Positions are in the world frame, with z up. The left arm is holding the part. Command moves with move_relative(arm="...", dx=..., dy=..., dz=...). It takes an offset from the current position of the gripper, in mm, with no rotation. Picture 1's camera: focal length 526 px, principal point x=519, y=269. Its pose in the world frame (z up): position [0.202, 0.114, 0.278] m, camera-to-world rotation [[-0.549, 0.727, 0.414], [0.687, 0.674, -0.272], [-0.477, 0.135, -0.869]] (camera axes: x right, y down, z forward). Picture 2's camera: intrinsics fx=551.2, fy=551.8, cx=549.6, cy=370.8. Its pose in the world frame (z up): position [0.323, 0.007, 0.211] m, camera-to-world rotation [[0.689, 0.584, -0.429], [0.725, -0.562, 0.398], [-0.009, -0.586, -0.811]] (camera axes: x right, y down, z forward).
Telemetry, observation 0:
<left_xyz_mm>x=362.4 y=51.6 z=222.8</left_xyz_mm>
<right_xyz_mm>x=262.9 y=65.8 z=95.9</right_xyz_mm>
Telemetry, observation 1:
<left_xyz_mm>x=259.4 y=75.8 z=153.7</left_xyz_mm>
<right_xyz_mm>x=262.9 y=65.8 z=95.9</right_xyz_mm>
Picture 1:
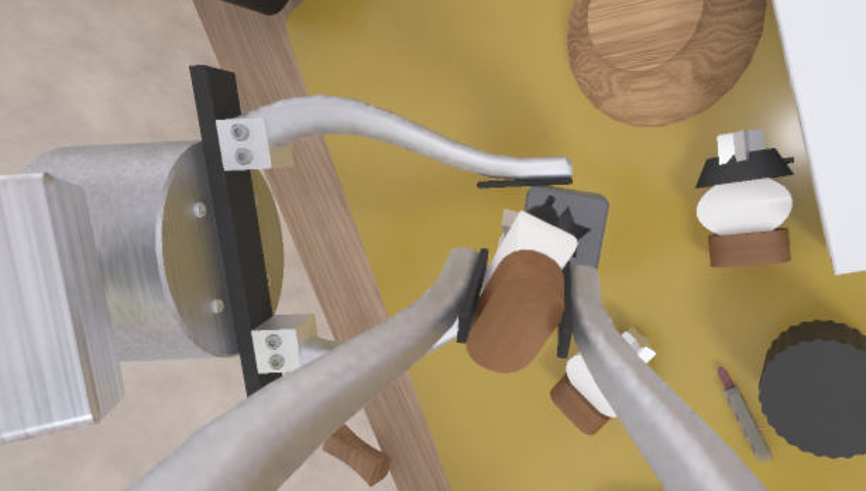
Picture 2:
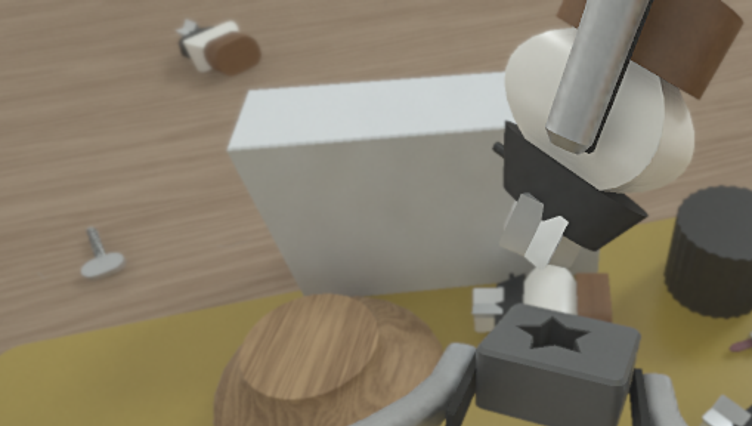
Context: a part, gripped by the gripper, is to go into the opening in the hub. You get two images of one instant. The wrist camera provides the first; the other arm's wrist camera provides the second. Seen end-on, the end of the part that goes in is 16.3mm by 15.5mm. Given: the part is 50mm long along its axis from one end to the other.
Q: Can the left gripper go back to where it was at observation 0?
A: move_relative(arm="left", dx=103.0, dy=-24.2, dz=69.1)
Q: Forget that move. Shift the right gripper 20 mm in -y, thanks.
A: move_relative(arm="right", dx=0.0, dy=-20.0, dz=0.0)
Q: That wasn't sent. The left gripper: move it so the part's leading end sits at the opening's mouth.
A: move_relative(arm="left", dx=2.5, dy=3.8, dz=-27.0)
